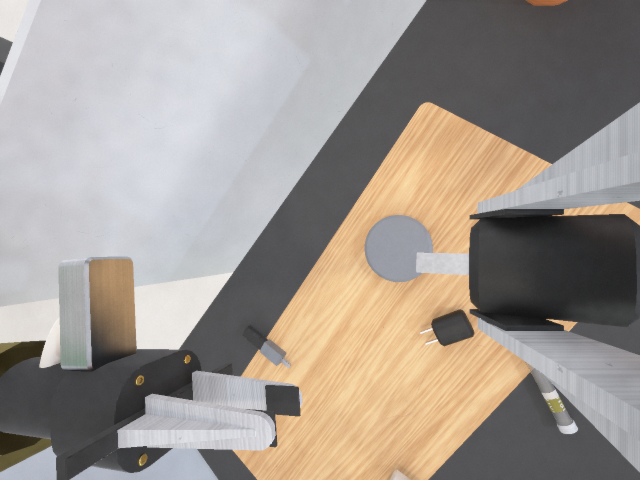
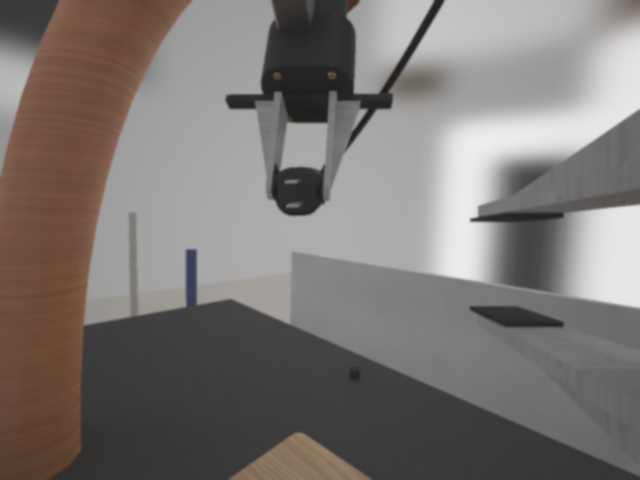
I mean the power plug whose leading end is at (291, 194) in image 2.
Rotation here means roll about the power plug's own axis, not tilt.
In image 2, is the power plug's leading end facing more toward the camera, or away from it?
Toward

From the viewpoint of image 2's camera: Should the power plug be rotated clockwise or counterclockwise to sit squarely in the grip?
Clockwise

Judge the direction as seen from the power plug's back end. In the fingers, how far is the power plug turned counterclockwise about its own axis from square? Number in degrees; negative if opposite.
-4
